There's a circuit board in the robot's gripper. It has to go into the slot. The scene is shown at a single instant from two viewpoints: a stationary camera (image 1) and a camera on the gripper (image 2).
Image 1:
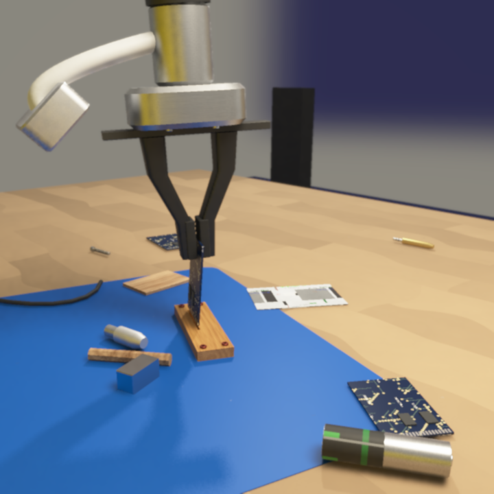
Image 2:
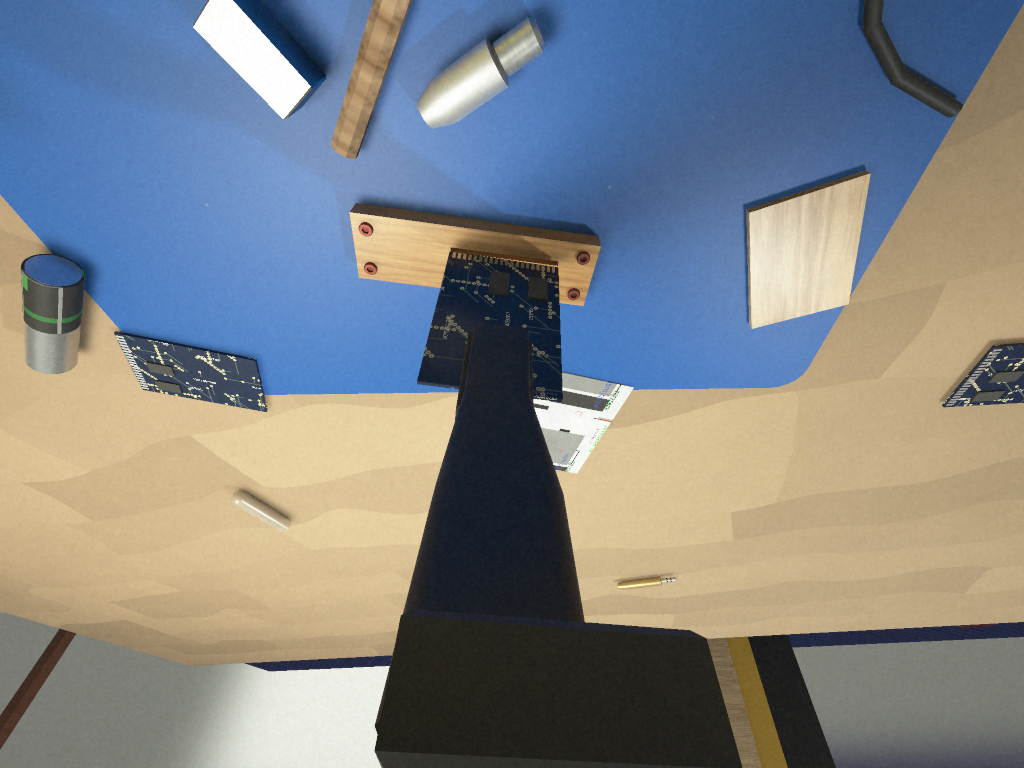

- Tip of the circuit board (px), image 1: (193, 315)
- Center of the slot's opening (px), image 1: (193, 319)
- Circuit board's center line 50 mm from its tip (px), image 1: (196, 257)
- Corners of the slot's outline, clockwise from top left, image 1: (187, 310), (189, 309), (200, 329), (197, 329)
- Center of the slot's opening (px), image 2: (504, 256)
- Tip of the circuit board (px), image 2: (504, 260)
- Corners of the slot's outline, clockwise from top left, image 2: (450, 247), (558, 261), (557, 265), (450, 251)
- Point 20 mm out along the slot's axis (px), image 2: (502, 285)
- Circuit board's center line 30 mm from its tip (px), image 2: (498, 311)
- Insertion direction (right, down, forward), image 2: [0.03, -0.72, 0.70]
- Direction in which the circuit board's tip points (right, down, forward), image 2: [0.05, -0.76, 0.65]
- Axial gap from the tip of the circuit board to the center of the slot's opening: 3.4 mm
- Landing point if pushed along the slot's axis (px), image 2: (504, 256)
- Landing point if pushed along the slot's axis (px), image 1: (193, 319)

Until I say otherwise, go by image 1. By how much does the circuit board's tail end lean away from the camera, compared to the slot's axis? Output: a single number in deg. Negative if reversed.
0

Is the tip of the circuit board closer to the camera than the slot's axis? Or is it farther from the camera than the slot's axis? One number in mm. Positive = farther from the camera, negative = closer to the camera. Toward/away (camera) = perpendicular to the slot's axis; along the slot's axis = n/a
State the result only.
0.0

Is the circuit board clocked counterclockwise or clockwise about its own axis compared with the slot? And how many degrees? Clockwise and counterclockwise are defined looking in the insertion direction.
Clockwise, 1°

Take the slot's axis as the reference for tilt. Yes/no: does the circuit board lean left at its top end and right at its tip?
no

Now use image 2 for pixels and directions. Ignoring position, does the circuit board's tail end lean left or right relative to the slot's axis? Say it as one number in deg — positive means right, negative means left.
-1

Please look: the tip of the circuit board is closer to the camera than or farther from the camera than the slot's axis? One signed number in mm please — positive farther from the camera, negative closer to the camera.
-0.1
